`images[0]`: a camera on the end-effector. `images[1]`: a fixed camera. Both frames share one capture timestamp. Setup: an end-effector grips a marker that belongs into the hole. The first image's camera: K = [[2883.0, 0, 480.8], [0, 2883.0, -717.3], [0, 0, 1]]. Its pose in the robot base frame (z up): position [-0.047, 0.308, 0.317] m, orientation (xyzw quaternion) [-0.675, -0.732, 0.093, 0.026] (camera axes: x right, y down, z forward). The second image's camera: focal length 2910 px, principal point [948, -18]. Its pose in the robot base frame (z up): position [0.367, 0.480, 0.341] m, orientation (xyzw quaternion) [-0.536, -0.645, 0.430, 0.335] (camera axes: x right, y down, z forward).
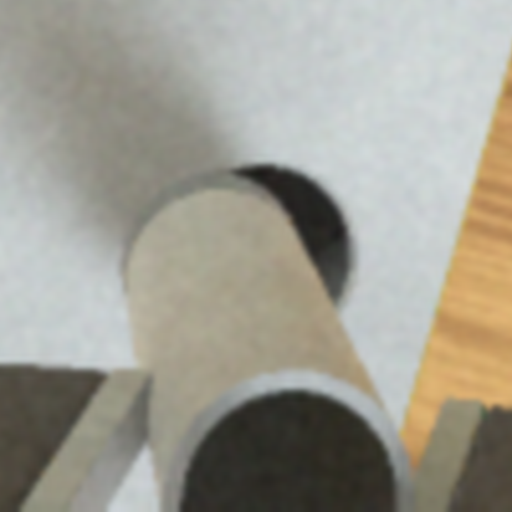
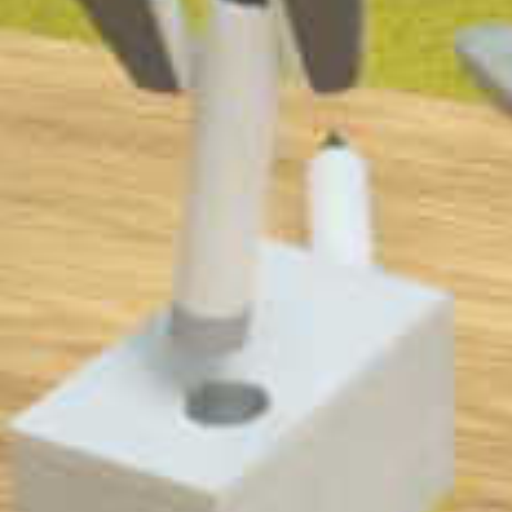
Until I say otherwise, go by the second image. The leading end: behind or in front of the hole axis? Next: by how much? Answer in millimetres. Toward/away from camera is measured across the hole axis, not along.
Behind, 2.6 mm
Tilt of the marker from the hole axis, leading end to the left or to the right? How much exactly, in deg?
Left, 9°
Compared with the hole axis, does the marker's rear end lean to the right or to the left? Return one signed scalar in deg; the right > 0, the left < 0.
+9
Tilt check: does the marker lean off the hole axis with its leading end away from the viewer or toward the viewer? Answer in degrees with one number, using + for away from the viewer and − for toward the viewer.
+3
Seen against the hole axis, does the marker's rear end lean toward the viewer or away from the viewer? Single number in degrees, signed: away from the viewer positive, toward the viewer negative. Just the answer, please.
-3
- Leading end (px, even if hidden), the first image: [209, 261]
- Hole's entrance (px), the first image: [263, 256]
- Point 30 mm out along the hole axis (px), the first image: [227, 341]
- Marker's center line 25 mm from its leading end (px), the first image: [233, 333]
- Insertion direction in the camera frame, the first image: [0.01, 0.15, 0.99]
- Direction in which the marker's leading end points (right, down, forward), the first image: [-0.15, 0.14, 0.98]
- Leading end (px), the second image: [207, 338]
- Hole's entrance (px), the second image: [226, 401]
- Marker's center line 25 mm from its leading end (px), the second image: [222, 210]
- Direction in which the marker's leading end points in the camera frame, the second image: [-0.21, 0.87, 0.44]
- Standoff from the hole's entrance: 10.8 mm
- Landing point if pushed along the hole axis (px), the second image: [211, 394]
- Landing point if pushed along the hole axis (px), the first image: [223, 234]
